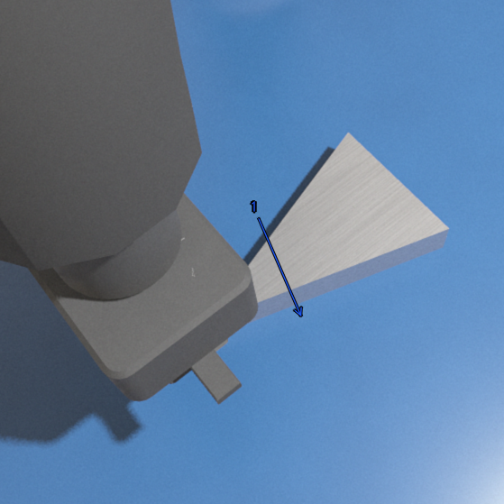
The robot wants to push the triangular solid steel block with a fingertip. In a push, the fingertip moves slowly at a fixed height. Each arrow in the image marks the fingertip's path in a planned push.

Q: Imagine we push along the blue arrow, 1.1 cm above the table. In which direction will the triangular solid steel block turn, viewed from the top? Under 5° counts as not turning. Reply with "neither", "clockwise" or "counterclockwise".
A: counterclockwise
